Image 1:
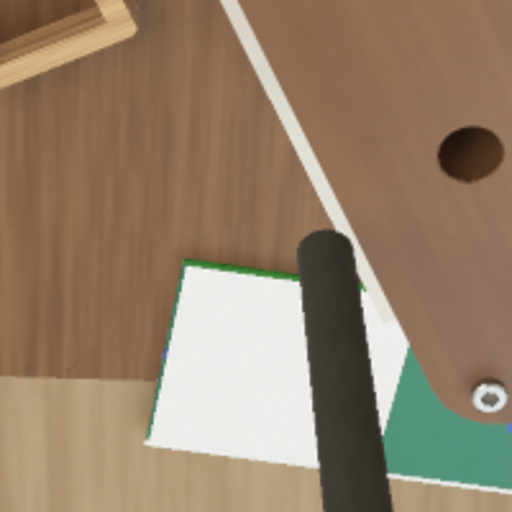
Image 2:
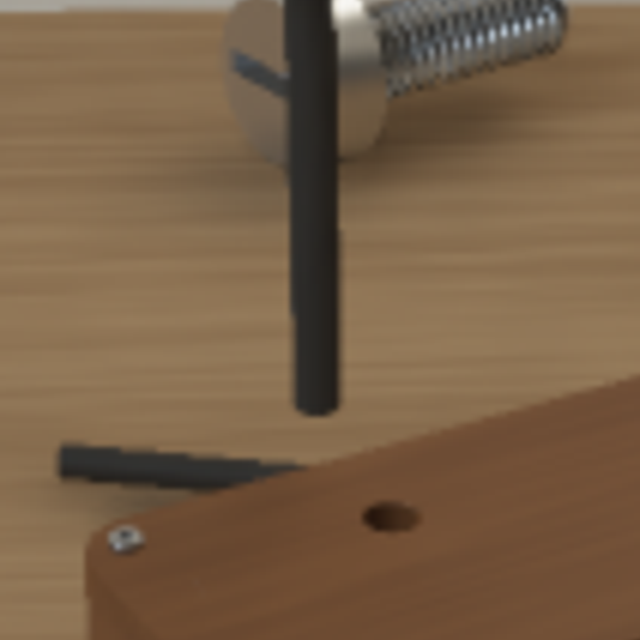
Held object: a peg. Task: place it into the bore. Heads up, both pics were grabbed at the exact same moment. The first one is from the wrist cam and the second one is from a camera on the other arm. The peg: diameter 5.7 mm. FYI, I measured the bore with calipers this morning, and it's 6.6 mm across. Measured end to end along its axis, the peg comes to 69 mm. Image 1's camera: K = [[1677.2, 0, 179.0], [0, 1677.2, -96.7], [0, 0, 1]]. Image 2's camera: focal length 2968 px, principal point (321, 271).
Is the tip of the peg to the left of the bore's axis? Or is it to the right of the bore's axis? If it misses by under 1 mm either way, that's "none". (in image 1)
left
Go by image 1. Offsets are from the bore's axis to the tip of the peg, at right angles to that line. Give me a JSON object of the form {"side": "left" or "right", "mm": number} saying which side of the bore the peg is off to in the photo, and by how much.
{"side": "left", "mm": 16.3}
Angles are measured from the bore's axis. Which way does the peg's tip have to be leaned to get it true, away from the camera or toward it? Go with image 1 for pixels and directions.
Away
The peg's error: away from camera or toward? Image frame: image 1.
Away from the camera.
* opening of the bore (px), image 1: (470, 155)
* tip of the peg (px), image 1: (325, 250)
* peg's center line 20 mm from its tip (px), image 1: (343, 391)
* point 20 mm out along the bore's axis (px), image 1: (505, 276)
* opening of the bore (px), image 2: (391, 517)
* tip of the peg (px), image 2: (317, 406)
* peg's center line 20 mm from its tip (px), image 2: (314, 253)
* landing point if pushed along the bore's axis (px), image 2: (316, 453)
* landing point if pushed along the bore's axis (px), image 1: (320, 212)
